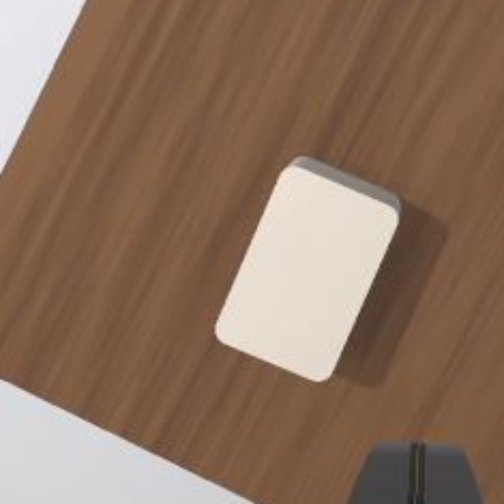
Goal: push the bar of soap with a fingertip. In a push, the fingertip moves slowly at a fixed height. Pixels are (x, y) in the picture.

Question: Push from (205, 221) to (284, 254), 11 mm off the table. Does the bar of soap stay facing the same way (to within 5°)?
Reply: Yes
